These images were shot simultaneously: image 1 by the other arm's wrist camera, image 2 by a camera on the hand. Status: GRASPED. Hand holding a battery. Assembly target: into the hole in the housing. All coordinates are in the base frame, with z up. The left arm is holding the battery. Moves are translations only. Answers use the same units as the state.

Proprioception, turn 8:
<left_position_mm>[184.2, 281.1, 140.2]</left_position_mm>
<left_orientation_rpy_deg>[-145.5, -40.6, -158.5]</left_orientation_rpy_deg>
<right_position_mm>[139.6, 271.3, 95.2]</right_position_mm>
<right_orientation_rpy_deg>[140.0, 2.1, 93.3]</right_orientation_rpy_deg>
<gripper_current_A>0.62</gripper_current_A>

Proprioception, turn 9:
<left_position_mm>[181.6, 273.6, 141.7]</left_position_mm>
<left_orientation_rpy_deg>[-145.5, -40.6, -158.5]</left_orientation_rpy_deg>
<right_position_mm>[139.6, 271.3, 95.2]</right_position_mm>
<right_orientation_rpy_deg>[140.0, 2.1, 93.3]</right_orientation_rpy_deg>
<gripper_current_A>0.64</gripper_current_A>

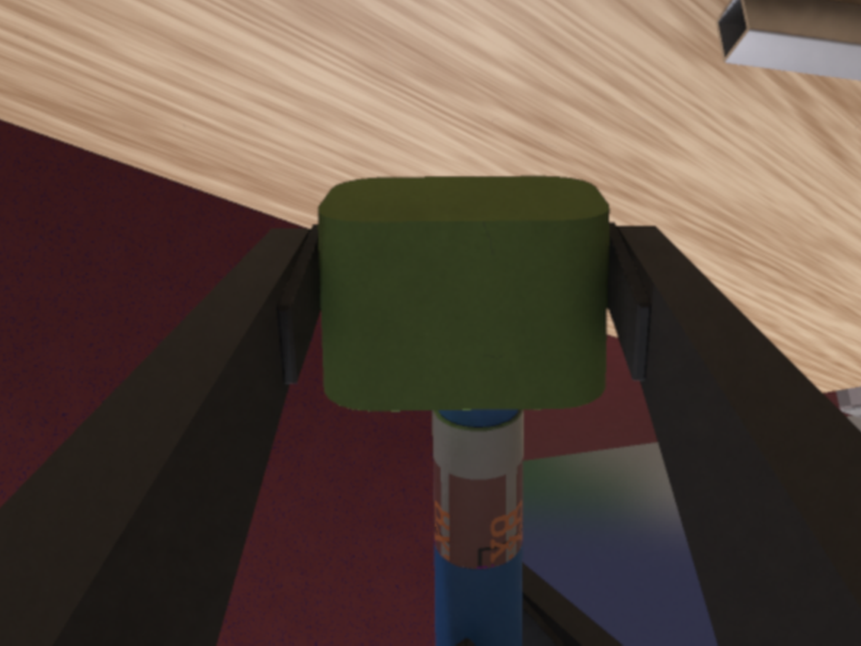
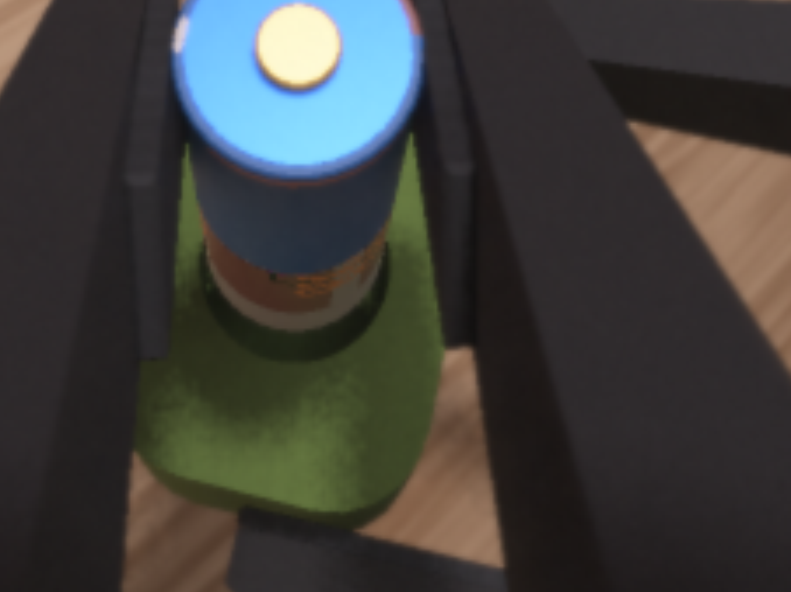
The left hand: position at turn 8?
[184.2, 281.1, 140.2]
